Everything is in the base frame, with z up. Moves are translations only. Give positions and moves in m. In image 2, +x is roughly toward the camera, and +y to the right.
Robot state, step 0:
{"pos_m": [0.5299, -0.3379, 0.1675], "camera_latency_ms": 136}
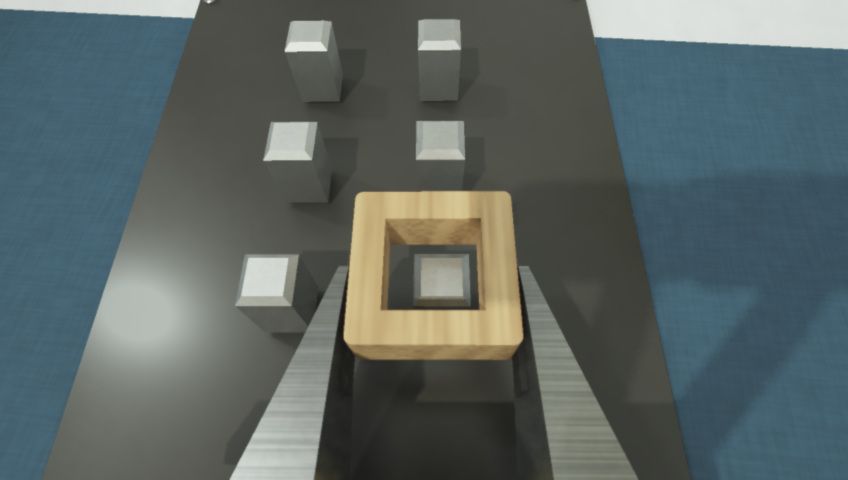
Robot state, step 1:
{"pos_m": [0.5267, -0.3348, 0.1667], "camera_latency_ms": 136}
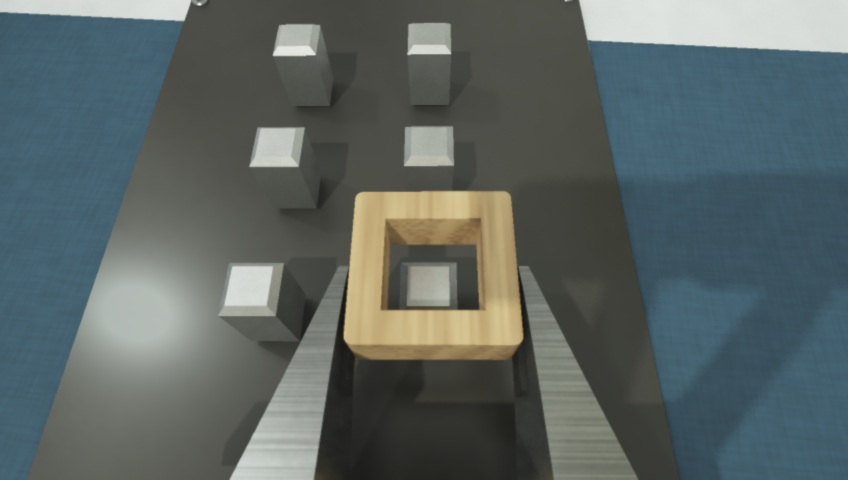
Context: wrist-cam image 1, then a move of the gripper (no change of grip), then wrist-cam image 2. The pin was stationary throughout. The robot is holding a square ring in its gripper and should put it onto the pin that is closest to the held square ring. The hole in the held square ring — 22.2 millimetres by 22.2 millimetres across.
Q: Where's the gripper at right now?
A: [0.5267, -0.3348, 0.1667]
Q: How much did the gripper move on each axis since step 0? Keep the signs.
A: [-0.0032, 0.0031, -0.0008]
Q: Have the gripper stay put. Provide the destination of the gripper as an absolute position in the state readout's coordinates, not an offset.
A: [0.5267, -0.3348, 0.1667]
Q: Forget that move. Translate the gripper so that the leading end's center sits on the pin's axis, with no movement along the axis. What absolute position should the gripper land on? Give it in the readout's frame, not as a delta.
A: [0.5263, -0.3361, 0.1667]
